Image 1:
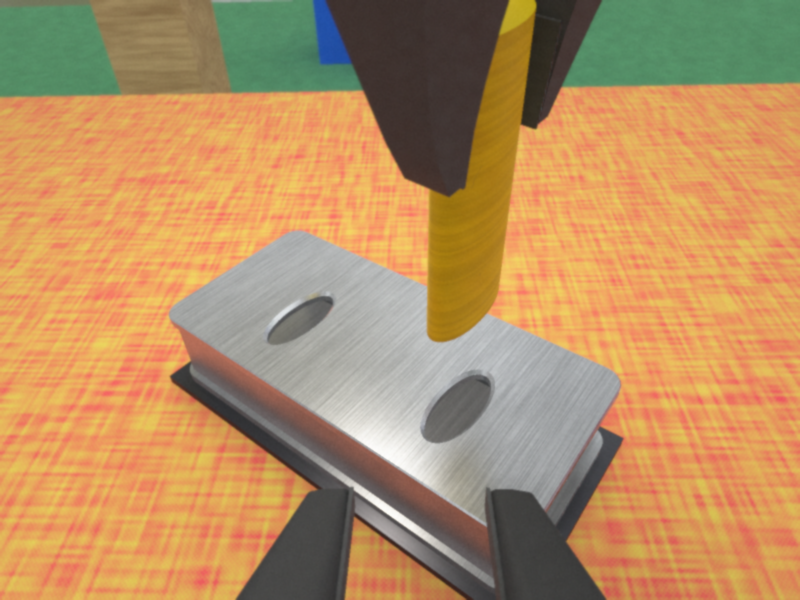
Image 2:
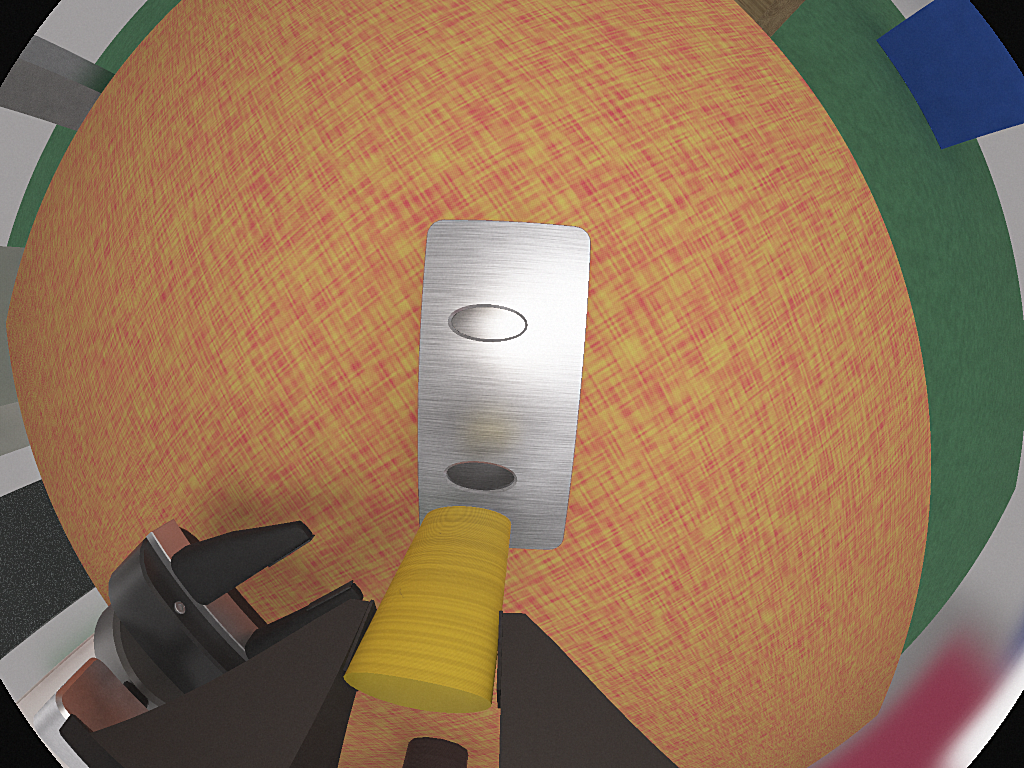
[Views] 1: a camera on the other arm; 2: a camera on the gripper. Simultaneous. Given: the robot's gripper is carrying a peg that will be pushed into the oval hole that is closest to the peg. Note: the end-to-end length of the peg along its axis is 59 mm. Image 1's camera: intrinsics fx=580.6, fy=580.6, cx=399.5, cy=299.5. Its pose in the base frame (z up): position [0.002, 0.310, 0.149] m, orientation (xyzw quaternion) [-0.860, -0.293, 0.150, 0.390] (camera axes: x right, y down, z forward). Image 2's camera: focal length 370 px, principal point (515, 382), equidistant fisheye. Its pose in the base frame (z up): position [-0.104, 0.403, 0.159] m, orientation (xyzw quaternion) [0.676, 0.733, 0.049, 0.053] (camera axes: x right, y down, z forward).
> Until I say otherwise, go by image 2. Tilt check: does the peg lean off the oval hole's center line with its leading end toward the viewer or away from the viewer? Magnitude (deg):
2.3° toward
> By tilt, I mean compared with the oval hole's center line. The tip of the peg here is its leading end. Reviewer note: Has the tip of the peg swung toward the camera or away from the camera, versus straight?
The tip has swung 2.3° toward the camera.
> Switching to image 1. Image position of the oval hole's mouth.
(458, 404)
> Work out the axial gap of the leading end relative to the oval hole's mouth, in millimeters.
33.8
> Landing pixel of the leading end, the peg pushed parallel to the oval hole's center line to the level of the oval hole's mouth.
(458, 404)
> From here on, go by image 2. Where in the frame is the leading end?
(467, 522)
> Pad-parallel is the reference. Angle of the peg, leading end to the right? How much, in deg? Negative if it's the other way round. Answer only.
3.0
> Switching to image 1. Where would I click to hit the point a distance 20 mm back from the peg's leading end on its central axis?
(469, 230)
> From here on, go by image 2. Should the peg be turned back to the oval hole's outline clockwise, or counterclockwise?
clockwise
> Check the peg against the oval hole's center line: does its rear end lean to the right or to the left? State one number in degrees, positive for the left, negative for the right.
1.3
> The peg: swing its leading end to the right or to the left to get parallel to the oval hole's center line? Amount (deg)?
1.3° left
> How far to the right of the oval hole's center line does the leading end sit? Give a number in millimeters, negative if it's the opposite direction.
-0.2
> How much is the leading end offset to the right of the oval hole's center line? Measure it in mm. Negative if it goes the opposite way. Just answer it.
-0.2
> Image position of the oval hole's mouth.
(479, 477)
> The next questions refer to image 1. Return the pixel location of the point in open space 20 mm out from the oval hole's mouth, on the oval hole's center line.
(462, 349)
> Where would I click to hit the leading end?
(464, 305)
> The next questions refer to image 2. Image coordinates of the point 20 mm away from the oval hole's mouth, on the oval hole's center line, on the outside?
(473, 501)
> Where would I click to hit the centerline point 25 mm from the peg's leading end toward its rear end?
(450, 576)
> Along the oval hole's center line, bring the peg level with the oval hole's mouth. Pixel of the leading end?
(479, 477)
